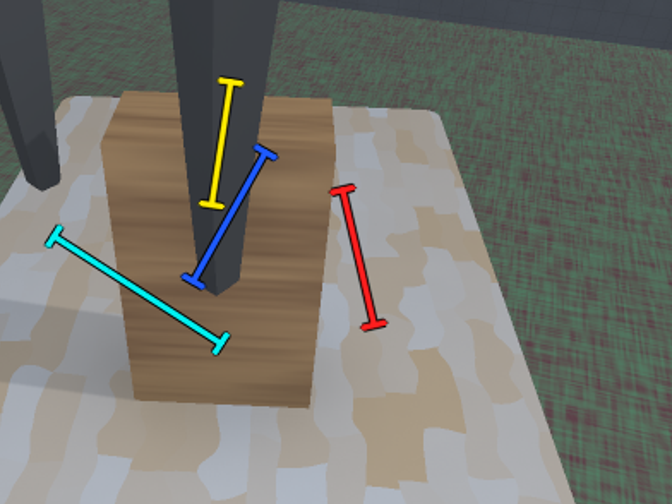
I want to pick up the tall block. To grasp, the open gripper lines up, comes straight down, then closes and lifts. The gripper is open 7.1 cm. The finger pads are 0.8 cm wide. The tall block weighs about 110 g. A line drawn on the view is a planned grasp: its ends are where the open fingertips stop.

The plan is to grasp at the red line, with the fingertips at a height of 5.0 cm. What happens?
The fingers miss it, and close on air.
